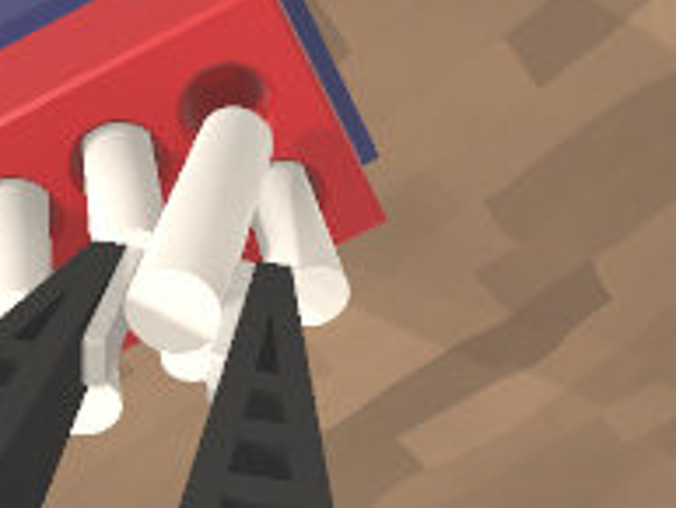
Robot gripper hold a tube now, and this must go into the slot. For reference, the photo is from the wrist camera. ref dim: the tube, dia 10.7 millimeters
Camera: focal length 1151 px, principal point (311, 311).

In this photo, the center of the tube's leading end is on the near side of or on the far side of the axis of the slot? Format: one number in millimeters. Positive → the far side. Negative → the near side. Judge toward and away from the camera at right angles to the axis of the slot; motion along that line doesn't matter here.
-0.5
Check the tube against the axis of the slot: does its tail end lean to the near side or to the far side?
Near side
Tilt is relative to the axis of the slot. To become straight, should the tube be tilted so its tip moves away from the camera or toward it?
It should be tilted so its tip moves toward the camera.
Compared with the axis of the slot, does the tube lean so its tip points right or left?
Right
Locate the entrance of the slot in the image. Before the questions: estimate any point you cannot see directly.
(228, 109)
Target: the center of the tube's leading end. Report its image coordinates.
(237, 139)
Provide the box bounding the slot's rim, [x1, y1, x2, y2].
[185, 69, 271, 147]
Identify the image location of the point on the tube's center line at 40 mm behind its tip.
(186, 276)
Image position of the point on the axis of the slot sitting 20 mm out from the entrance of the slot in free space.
(249, 176)
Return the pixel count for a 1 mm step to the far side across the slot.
5.9
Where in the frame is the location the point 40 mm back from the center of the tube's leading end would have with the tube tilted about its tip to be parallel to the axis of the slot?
(287, 304)
